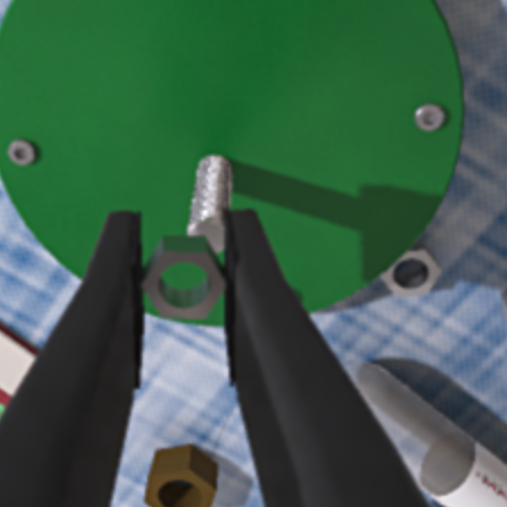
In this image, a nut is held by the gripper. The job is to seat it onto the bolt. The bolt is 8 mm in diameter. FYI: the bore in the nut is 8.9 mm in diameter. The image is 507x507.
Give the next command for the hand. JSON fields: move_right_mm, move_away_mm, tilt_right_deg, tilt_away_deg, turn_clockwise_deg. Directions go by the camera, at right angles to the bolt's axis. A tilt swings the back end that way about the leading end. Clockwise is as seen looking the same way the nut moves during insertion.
{"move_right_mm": 3.6, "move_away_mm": -0.4, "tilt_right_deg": -5, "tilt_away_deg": 6, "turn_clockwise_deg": 0}

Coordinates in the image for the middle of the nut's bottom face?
(183, 267)

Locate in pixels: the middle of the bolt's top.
(207, 238)

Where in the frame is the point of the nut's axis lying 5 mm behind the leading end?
(184, 280)

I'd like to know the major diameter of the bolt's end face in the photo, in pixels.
40 px

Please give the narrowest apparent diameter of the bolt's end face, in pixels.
35 px

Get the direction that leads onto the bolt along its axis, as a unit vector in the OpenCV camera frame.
[0.07, -0.43, 0.90]

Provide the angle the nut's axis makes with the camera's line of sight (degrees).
27°

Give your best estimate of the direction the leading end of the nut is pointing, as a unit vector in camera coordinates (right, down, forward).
[-0.02, -0.35, 0.94]

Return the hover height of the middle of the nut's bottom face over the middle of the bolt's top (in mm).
10.7 mm

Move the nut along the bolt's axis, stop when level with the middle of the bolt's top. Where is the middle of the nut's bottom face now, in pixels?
(188, 237)

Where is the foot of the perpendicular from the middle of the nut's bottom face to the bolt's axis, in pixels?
(203, 268)

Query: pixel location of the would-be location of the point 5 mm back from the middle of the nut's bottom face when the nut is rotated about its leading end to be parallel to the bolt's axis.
(181, 283)

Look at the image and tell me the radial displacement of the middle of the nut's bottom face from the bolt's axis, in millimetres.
3.6 mm
